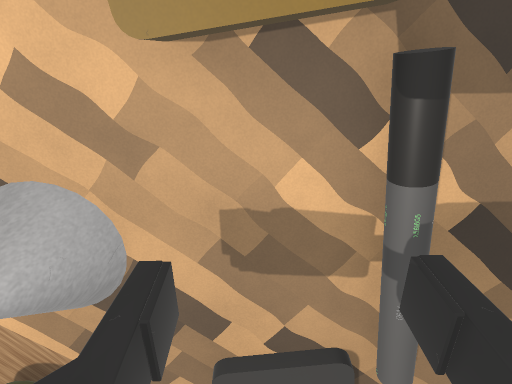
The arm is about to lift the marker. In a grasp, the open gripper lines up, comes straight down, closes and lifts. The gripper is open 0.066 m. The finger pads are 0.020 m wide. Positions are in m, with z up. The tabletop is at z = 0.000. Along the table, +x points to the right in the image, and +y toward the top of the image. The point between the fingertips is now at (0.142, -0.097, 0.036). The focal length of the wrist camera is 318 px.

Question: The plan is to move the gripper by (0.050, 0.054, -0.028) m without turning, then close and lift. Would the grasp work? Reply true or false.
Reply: true

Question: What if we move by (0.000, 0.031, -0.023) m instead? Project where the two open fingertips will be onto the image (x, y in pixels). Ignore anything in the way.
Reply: (181, 160) and (390, 156)

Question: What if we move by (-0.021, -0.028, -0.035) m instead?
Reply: (149, 285) and (305, 282)

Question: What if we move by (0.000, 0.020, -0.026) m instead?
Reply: (186, 187) and (381, 183)

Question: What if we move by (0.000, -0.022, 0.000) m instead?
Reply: (183, 344) and (390, 339)

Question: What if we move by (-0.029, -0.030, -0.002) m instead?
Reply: (99, 358) and (299, 353)

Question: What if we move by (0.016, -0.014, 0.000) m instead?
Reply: (231, 323) and (445, 318)
